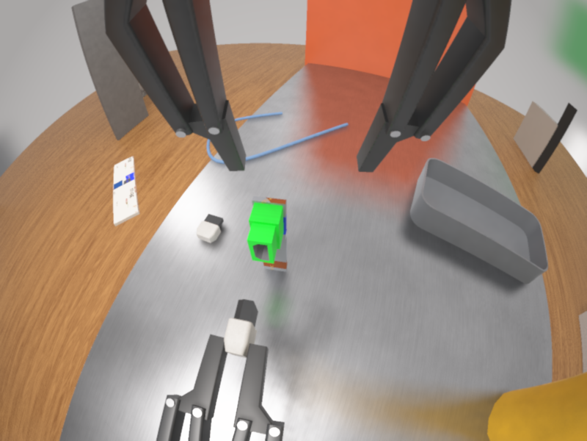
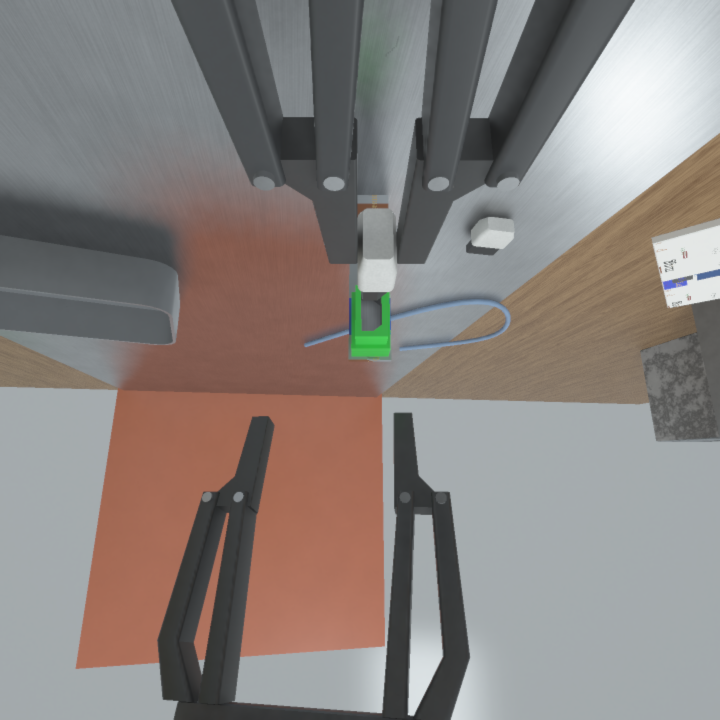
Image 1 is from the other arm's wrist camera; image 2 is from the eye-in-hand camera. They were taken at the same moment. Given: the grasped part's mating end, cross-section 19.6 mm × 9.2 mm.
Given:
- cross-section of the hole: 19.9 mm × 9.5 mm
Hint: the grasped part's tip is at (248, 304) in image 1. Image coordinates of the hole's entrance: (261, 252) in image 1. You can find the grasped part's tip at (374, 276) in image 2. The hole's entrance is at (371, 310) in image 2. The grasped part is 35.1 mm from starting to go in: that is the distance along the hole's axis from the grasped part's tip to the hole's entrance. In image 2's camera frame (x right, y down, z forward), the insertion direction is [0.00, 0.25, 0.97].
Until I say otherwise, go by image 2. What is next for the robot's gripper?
It's lined up and straight, so push it straight in.
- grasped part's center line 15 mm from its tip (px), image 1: (242, 330)
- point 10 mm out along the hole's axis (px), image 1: (257, 266)
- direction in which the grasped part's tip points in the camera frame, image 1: [0.15, -0.79, 0.60]
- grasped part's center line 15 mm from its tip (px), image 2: (376, 256)
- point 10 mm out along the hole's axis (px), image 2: (372, 301)
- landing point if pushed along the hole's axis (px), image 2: (371, 310)
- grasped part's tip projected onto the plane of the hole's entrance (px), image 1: (261, 252)
